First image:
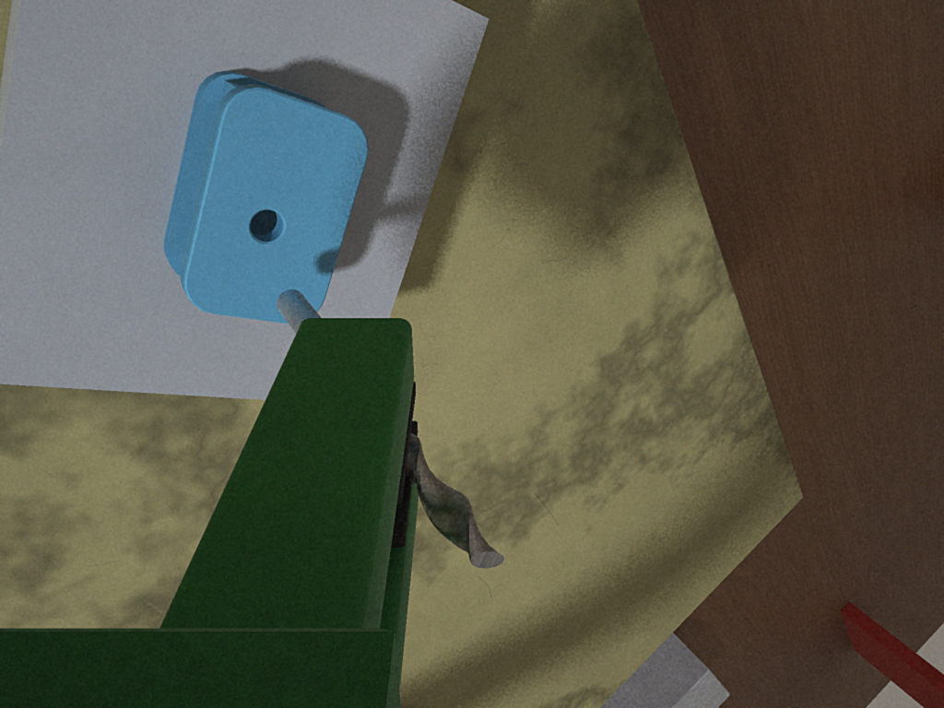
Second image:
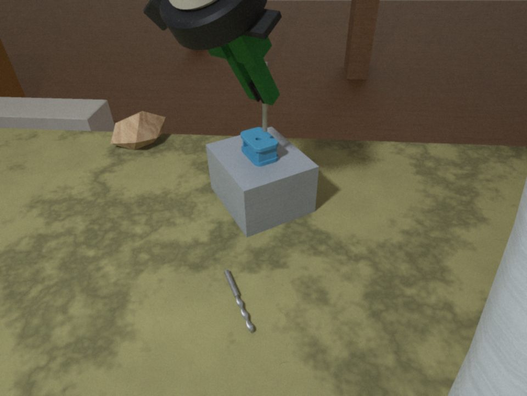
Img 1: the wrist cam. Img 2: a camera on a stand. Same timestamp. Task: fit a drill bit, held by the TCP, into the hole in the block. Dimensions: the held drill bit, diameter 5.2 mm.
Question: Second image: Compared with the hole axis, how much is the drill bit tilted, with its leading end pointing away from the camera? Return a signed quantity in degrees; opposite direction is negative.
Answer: 1.2

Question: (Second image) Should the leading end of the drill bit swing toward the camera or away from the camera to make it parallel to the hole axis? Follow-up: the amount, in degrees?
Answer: Toward, 1.2 deg

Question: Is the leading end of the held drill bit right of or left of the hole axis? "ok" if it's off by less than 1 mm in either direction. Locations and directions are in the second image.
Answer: Right

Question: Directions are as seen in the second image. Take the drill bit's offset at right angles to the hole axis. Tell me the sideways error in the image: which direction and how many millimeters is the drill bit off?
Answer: Right, 7 mm

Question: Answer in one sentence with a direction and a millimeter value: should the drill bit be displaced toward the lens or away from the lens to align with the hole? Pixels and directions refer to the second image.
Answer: It should be displaced 7 mm away from the lens.

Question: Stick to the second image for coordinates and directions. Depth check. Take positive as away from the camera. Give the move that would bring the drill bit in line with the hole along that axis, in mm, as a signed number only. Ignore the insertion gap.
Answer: +7

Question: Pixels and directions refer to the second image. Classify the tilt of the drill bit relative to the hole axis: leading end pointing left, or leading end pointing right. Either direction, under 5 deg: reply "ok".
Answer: ok
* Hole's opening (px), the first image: (267, 226)
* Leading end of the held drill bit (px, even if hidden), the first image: (289, 301)
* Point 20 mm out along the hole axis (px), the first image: (301, 261)
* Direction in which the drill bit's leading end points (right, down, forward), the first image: [-0.50, -0.46, 0.73]
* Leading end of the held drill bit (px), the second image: (264, 130)
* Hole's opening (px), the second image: (258, 138)
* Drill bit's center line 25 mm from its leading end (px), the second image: (264, 108)
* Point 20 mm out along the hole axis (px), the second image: (258, 121)
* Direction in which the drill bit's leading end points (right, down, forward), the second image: [0.00, 0.77, 0.64]
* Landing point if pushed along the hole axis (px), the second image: (265, 141)
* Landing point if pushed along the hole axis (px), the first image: (268, 275)

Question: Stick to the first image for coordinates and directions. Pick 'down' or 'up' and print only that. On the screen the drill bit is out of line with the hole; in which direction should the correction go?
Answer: up

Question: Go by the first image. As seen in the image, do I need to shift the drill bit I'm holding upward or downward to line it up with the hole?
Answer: upward
